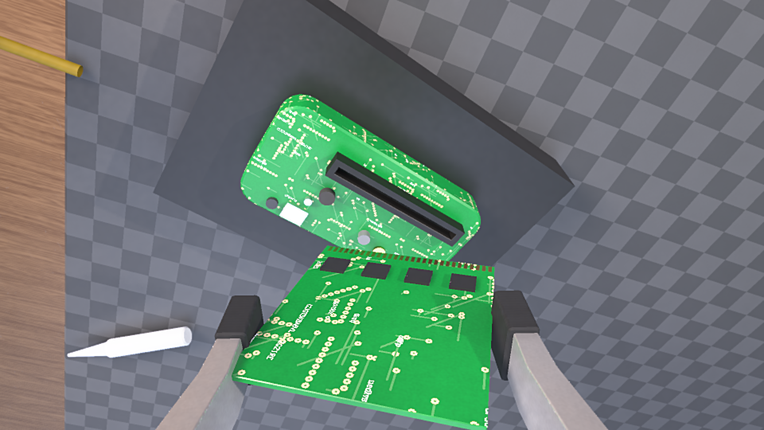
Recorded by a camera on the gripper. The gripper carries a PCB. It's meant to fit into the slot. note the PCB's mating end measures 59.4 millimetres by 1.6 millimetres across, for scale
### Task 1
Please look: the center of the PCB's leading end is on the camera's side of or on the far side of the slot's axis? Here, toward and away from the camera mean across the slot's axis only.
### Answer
camera's side
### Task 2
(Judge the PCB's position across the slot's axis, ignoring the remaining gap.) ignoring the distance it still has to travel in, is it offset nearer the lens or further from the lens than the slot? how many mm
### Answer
nearer the lens, 4 mm
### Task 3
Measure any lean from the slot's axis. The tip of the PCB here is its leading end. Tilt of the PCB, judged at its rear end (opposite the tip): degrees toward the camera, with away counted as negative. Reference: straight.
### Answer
13.2°
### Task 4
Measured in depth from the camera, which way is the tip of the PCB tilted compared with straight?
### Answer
Away from the camera
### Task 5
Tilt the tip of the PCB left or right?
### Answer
Left
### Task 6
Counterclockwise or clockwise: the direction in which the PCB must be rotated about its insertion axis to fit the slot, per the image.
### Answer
clockwise
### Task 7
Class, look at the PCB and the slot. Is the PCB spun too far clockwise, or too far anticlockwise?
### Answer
anticlockwise
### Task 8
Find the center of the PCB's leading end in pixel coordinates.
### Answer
(407, 257)
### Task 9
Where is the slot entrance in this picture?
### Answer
(398, 205)
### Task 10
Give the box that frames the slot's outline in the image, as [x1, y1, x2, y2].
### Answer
[334, 167, 456, 240]
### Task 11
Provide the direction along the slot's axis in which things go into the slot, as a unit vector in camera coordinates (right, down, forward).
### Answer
[-0.01, -0.56, 0.83]
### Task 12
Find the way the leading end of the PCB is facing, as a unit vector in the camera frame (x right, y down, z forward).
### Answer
[0.25, -0.37, 0.89]
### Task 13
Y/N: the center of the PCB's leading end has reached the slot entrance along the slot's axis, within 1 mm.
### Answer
no
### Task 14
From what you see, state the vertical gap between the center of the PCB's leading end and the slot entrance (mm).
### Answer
40
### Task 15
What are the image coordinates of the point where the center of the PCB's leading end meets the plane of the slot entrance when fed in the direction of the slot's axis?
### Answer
(400, 197)
